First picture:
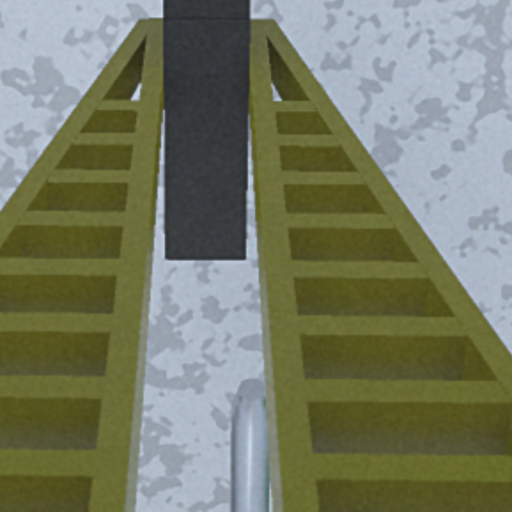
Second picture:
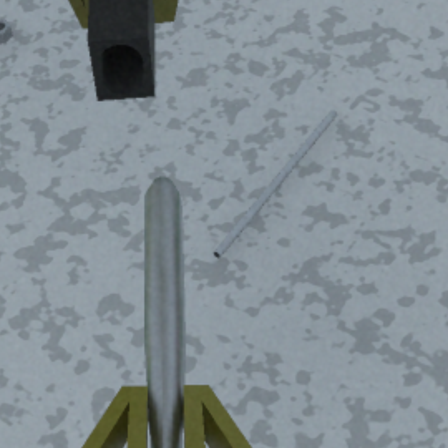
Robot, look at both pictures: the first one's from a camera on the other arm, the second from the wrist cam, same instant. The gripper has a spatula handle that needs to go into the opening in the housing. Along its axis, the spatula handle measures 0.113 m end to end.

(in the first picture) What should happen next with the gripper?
Roll the spatula handle 3° clockwise, as seen from its rear end. Move the spatula handle 7.4 mm left and 4.2 mm toward the camera. Then slide it straight in.
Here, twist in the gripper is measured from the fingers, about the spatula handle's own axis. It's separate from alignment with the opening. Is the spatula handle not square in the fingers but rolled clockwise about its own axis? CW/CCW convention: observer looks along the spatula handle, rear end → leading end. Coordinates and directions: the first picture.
no
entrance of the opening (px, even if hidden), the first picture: (205, 237)
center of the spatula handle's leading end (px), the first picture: (251, 389)
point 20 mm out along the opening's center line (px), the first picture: (204, 354)
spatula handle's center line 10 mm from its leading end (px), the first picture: (250, 442)
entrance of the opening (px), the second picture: (122, 70)
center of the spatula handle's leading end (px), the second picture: (163, 188)
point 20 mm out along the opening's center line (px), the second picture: (120, 141)
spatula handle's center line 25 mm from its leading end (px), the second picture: (164, 294)
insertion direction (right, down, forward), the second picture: [0.01, -0.82, 0.57]
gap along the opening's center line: 28.8 mm
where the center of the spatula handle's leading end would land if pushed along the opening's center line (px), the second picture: (162, 83)
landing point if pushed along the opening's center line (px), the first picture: (255, 224)
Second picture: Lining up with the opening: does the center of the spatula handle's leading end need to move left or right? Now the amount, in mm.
7.8 mm left
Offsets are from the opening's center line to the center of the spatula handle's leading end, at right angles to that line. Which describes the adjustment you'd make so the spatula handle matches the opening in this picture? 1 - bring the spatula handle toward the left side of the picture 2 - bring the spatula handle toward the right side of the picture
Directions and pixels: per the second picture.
1
